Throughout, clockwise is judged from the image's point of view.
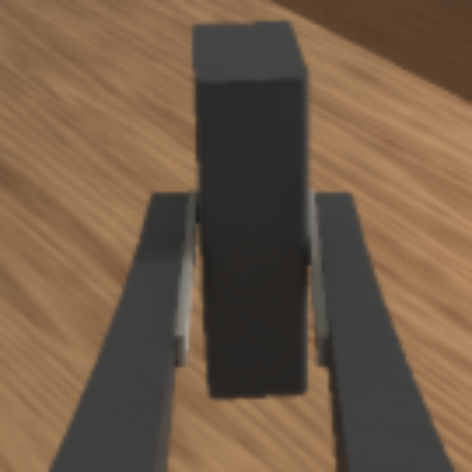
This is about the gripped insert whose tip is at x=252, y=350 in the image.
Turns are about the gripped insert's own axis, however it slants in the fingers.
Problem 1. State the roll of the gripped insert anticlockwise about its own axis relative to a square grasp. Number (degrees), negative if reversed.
4
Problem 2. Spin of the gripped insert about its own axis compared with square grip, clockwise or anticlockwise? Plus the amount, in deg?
anticlockwise, 4°
